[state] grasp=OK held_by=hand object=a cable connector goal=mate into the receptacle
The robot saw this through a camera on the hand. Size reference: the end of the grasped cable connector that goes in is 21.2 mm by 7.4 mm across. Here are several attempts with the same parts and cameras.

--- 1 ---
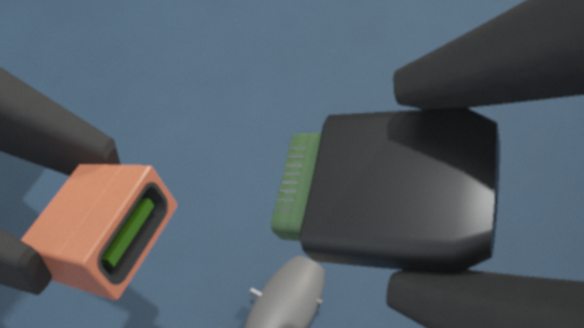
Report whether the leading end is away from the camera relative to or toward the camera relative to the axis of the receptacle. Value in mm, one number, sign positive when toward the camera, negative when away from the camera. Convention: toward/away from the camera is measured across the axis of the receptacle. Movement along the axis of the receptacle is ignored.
-14

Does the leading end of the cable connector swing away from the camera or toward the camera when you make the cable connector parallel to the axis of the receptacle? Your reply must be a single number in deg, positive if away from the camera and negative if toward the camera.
0

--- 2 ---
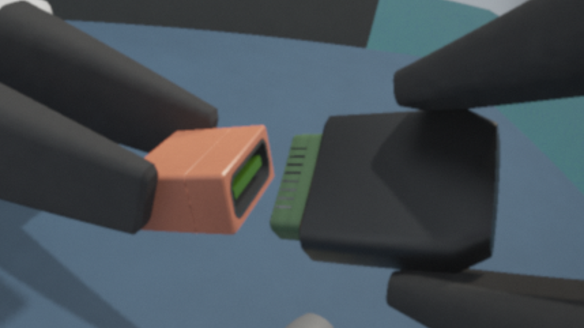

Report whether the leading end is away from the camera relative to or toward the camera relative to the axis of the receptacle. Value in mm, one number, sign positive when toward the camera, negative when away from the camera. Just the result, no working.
4

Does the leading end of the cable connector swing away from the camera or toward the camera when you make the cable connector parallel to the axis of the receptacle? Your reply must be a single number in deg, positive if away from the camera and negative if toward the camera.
-10

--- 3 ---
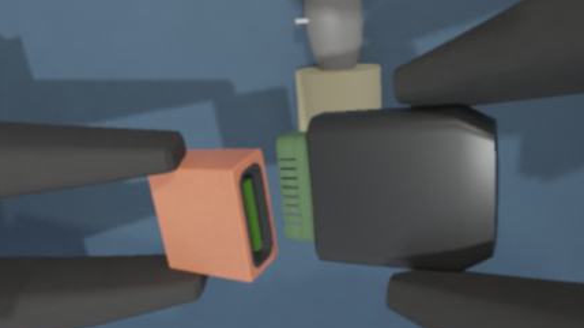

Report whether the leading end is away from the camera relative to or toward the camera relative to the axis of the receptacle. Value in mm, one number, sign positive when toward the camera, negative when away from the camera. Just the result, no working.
7

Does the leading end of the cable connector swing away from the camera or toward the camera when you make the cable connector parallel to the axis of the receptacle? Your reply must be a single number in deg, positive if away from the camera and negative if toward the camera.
0

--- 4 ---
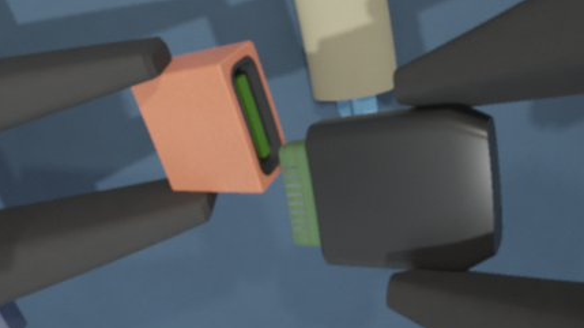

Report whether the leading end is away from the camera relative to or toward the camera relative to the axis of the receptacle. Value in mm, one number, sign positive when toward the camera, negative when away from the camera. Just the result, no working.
-8

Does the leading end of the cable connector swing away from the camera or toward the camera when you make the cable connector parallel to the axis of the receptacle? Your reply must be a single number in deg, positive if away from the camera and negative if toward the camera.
-3

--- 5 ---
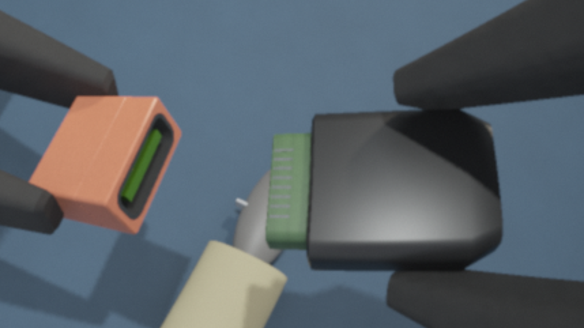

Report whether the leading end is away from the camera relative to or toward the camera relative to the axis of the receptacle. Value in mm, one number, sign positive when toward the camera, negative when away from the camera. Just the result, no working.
0

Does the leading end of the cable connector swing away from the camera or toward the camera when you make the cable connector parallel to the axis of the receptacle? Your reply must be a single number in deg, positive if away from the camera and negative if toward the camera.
12

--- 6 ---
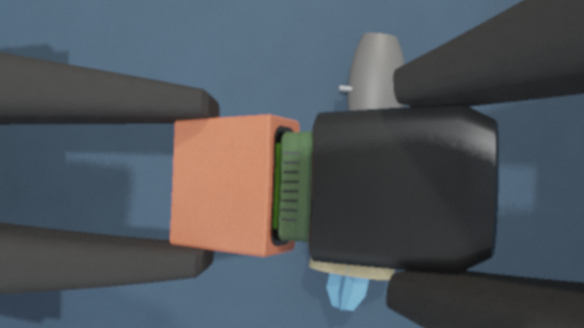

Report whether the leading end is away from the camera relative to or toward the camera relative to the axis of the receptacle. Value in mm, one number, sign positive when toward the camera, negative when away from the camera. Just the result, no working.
0

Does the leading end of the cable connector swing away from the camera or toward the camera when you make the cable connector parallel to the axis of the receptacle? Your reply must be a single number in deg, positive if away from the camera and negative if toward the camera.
0

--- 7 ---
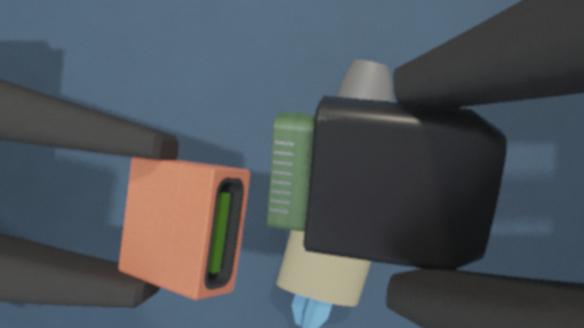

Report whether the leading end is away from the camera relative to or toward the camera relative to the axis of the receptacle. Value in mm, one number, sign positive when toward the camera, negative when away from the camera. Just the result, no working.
7

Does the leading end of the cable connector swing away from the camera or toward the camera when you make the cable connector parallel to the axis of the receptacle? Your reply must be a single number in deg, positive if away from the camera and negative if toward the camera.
21

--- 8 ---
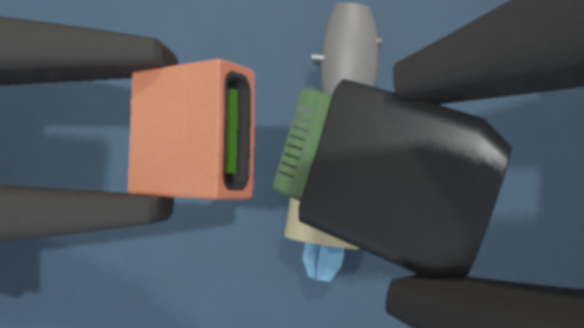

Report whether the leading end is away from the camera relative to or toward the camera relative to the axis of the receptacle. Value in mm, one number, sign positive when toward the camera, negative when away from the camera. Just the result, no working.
-5

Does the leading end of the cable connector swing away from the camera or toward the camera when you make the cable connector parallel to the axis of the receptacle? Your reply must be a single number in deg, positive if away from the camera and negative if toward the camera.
-1
